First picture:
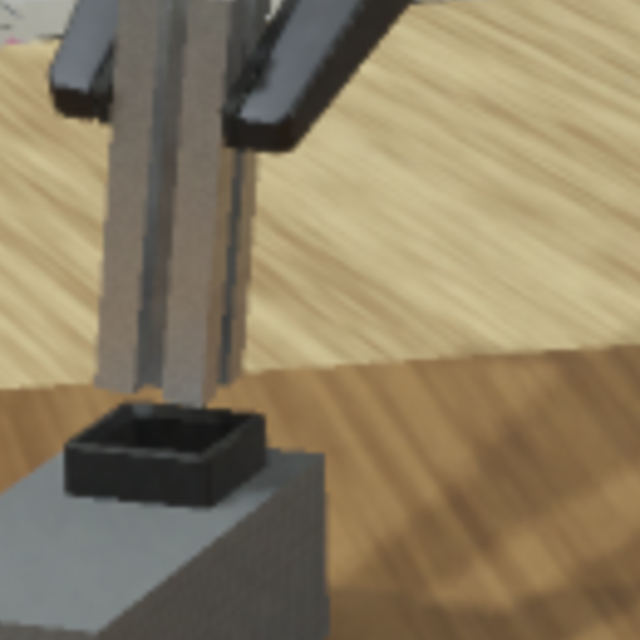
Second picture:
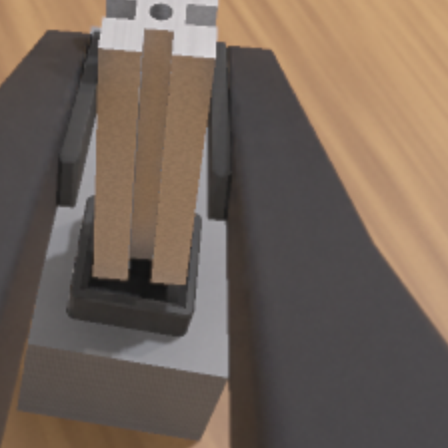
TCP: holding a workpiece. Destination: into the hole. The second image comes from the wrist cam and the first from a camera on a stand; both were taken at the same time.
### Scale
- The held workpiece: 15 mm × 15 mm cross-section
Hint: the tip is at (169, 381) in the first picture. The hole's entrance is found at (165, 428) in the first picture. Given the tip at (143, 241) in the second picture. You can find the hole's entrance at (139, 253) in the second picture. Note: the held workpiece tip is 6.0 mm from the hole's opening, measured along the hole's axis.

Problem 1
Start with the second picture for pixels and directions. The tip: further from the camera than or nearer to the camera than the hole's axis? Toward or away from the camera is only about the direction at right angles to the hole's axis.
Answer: nearer

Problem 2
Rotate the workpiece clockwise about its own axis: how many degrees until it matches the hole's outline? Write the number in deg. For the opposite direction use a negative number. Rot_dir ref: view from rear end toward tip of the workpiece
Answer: 2

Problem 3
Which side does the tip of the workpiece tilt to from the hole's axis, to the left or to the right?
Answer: right

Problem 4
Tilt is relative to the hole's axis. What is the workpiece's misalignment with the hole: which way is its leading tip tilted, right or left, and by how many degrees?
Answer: Right, 6 degrees

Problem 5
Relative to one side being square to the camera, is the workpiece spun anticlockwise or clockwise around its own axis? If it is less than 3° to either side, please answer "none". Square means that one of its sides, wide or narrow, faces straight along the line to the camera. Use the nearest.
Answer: none
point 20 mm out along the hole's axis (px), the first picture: (160, 281)
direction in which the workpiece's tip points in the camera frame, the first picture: [-0.09, 0.94, 0.33]
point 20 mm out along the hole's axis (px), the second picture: (157, 186)
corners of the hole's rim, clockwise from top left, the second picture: (100, 208), (186, 223), (179, 300), (88, 284)
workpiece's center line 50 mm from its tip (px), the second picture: (159, 36)
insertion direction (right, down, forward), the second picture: [-0.16, 0.69, 0.70]
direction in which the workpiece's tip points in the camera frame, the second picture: [-0.06, 0.71, 0.70]
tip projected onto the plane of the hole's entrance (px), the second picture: (137, 260)
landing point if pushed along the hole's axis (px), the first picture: (170, 424)
